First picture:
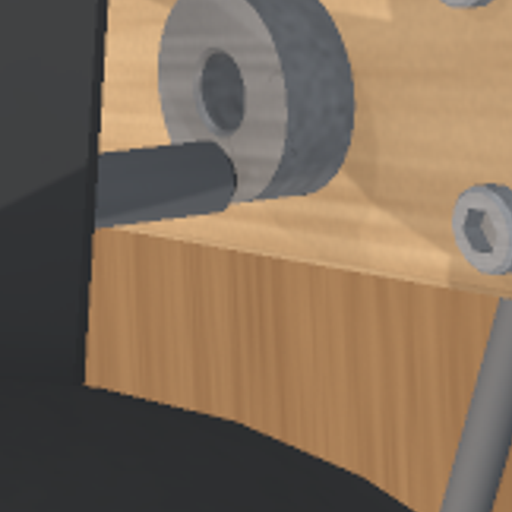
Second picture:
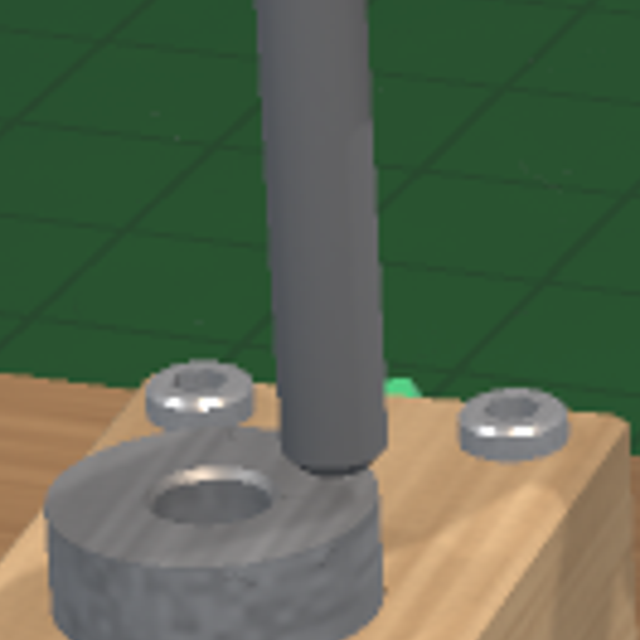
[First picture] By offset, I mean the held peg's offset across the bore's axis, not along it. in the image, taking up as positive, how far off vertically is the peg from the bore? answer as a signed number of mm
-7 mm
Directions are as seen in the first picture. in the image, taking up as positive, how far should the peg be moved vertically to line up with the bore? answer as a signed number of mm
+7 mm
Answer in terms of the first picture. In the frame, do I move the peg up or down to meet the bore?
up
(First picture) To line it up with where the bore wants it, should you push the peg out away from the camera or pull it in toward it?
Push out
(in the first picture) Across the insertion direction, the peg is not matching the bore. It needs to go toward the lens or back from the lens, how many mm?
Back from the lens, 1 mm.
